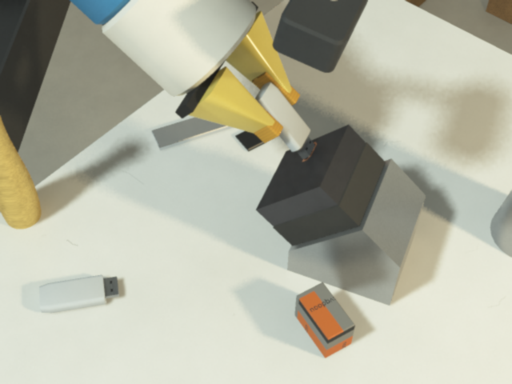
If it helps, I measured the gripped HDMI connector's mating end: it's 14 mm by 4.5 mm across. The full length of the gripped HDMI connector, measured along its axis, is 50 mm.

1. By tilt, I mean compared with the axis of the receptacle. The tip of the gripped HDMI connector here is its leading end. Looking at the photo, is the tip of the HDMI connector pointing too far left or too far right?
It's pointing too far left.

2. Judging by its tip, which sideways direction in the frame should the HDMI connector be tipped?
Right

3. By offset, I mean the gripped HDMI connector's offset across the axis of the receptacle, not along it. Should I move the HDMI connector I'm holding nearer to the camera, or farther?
I should move it farther.
